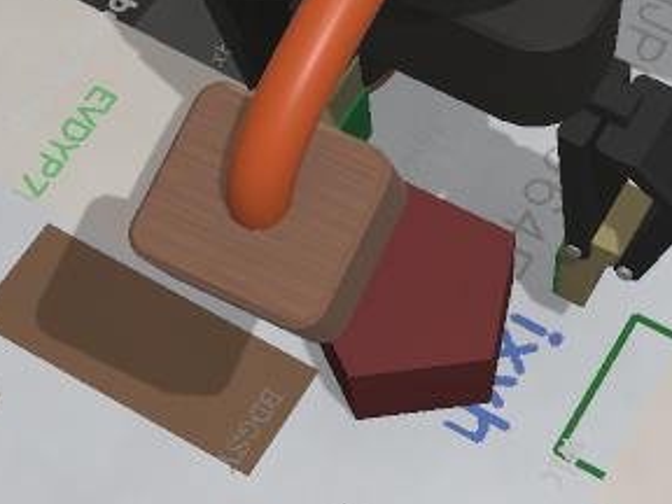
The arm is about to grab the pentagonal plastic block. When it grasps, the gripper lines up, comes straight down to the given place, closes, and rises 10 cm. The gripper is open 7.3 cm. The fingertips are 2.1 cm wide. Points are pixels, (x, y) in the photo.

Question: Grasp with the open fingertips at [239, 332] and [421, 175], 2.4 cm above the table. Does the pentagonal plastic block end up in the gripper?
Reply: Yes
